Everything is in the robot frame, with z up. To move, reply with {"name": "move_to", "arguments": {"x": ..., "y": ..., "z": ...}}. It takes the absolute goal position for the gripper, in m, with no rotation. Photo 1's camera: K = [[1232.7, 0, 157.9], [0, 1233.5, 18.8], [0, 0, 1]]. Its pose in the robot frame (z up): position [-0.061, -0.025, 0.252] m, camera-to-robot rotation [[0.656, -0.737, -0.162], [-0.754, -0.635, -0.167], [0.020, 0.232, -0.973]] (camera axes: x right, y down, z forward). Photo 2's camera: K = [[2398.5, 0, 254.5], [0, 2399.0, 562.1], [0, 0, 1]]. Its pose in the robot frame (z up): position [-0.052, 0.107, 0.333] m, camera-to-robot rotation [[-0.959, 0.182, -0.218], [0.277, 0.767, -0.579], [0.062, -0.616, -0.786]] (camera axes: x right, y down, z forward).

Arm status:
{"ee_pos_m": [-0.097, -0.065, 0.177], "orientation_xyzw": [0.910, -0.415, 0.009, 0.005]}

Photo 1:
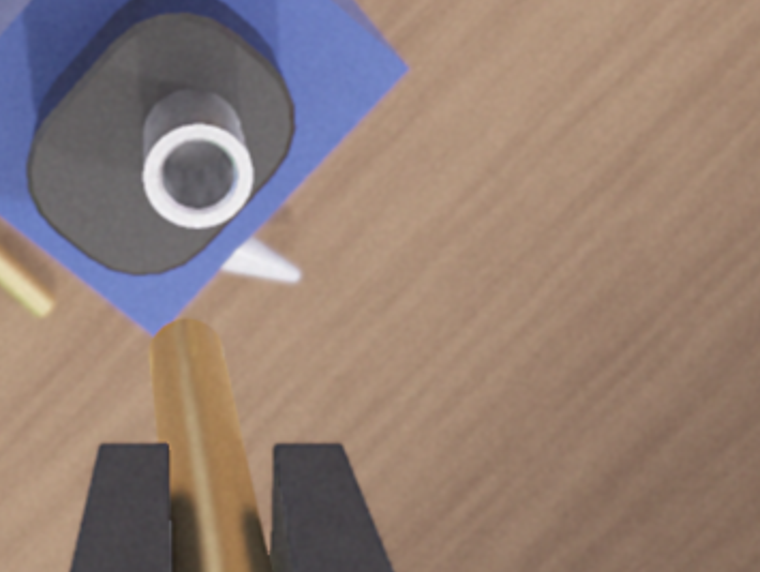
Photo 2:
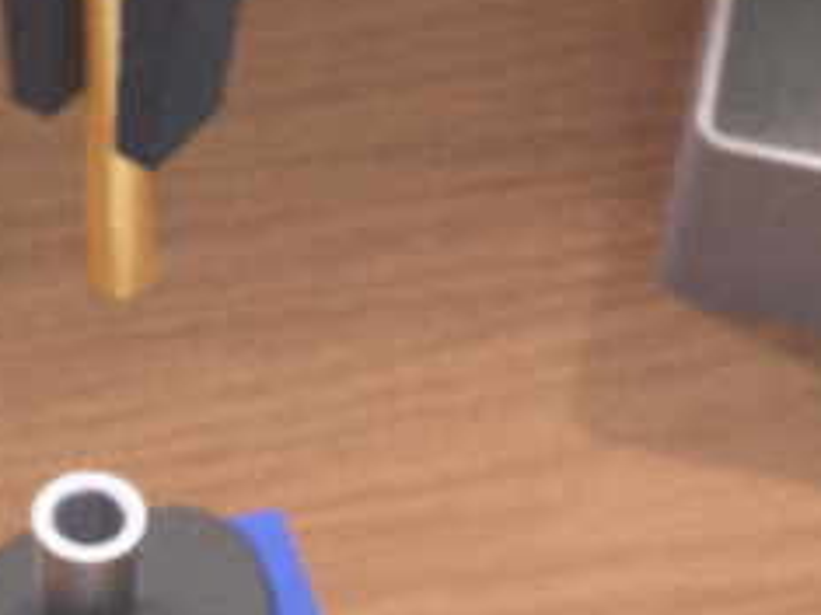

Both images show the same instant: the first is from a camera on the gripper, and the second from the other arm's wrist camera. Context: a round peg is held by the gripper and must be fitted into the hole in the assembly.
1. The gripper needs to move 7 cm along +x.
{"name": "move_to", "arguments": {"x": -0.027, "y": -0.065, "z": 0.177}}
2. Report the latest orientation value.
[0.910, -0.415, 0.009, 0.005]
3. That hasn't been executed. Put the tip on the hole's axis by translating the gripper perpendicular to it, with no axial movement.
{"name": "move_to", "arguments": {"x": -0.094, "y": -0.067, "z": 0.177}}
